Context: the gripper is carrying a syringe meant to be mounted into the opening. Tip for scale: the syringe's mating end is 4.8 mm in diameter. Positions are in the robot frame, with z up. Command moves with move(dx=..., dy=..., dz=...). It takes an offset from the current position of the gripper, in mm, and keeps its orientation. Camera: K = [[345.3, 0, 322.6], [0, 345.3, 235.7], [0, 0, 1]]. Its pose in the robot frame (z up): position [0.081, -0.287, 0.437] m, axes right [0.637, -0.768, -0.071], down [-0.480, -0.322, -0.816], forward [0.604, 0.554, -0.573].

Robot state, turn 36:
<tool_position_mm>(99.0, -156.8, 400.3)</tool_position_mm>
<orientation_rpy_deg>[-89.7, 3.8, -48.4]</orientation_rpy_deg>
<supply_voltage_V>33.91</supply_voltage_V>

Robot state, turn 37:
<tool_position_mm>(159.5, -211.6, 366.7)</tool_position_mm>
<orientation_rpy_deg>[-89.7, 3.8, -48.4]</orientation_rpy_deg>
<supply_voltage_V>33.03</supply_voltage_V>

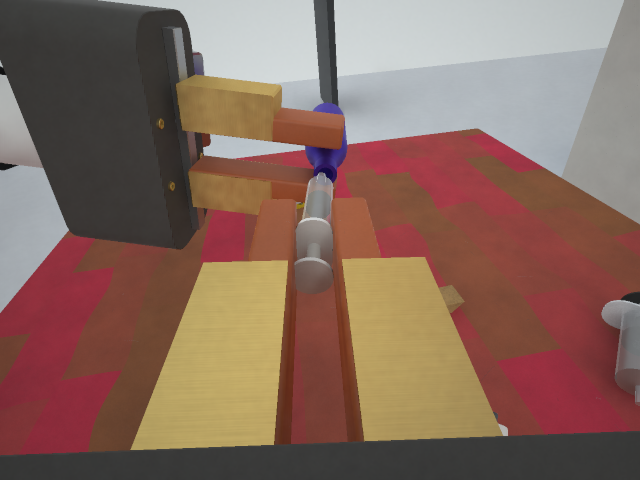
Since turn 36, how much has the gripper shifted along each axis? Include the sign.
(60.5, -54.8, -33.6)
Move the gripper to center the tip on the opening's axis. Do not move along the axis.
move(dx=0.8, dy=-1.0, dz=-5.1)
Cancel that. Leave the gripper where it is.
move(dx=0.0, dy=0.0, dz=0.0)
